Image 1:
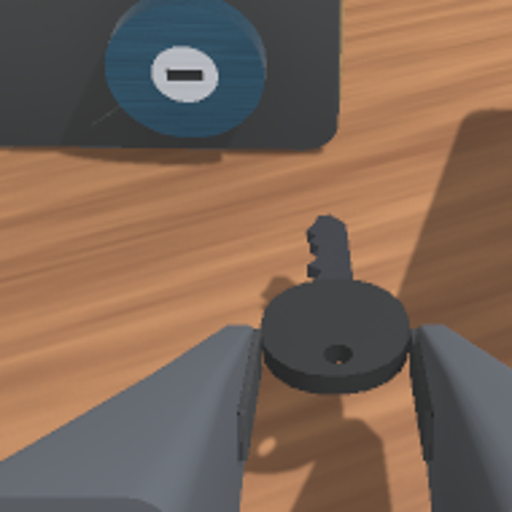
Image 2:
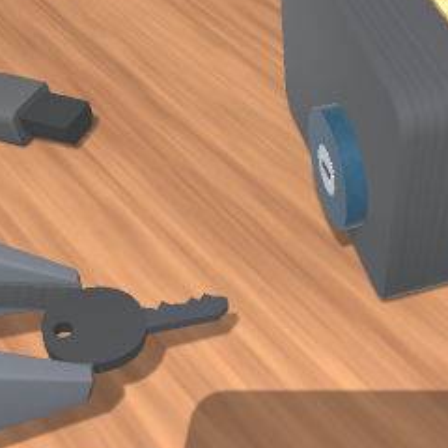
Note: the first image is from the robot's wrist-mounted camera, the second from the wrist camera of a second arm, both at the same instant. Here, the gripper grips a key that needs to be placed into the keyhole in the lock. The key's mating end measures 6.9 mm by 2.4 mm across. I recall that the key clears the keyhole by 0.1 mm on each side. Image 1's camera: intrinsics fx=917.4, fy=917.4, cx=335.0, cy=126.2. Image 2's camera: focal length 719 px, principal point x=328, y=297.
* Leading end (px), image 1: x=324, y=220
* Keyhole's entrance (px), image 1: x=184, y=74
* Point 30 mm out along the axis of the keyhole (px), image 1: x=161, y=173
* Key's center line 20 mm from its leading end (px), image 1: x=331, y=292
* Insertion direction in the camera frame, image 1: [0.00, -0.60, 0.80]
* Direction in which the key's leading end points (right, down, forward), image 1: [-0.06, -0.46, 0.89]
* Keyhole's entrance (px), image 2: x=326, y=170
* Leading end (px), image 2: x=227, y=303
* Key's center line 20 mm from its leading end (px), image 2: x=139, y=320
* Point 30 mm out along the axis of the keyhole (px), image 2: x=209, y=196
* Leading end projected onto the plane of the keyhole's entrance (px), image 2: x=362, y=269
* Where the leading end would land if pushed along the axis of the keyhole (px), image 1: x=326, y=108
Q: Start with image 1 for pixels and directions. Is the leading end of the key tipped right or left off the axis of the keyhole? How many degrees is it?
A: 2° left
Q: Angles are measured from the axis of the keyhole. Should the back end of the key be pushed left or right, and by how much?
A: Left, 2°
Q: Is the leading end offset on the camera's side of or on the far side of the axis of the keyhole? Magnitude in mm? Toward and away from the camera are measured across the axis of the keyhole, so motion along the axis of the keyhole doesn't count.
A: 3.9 mm to the far side
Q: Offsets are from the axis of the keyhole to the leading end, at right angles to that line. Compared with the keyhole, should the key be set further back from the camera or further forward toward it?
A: Further forward
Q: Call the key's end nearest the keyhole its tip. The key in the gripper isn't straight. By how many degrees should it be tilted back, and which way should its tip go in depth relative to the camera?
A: 10°, tip toward the camera
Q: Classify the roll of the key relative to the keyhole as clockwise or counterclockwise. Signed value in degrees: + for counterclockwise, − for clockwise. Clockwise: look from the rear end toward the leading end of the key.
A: +1
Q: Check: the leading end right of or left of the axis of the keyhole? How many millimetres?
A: 28.4 mm right
